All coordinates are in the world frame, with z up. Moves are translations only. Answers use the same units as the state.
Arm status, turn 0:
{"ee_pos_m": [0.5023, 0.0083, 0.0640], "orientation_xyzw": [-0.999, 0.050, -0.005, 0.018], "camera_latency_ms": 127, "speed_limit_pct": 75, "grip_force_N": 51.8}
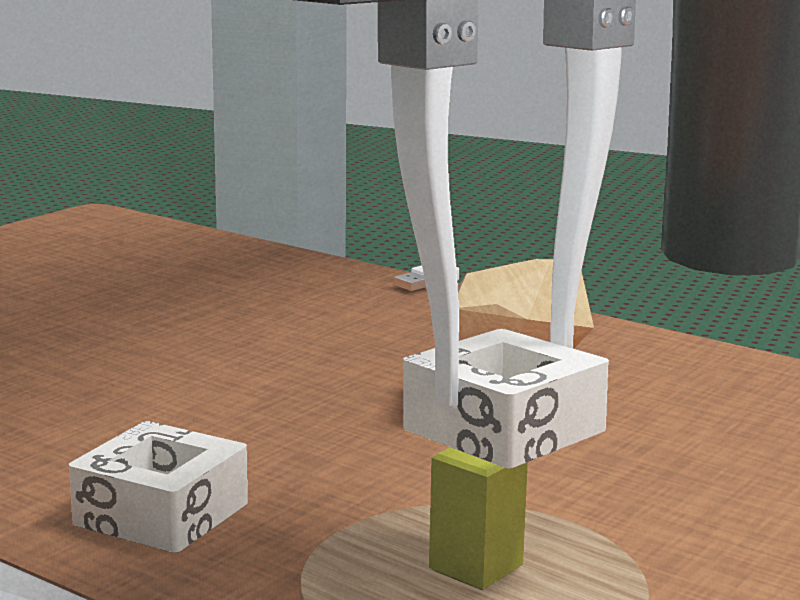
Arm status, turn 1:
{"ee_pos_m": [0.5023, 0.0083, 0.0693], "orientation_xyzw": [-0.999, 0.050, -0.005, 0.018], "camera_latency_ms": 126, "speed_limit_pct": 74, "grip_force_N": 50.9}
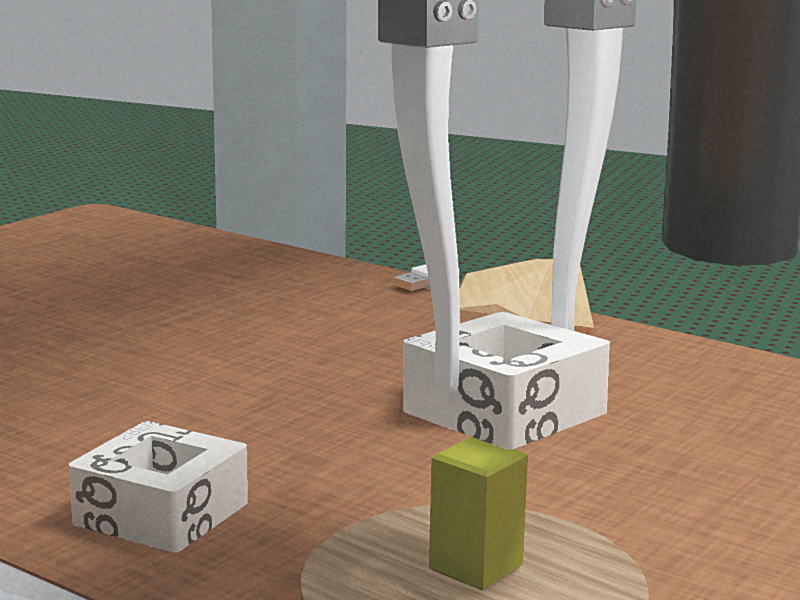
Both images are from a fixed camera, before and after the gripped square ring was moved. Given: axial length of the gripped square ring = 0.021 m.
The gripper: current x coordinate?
0.5023 m
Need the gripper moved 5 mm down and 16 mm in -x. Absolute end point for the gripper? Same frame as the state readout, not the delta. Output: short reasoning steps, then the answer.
Now at [0.5023, 0.0083, 0.0693]
Move by [-0.0160, 0.0000, -0.0050]
x: 0.5023 - 0.0160 = 0.4863
y: 0.0083 + 0.0000 = 0.0083
z: 0.0693 - 0.0050 = 0.0643
Final answer: [0.4863, 0.0083, 0.0643]
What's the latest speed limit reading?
74%
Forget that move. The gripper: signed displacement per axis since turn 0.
[0.0000, 0.0000, 0.0053]
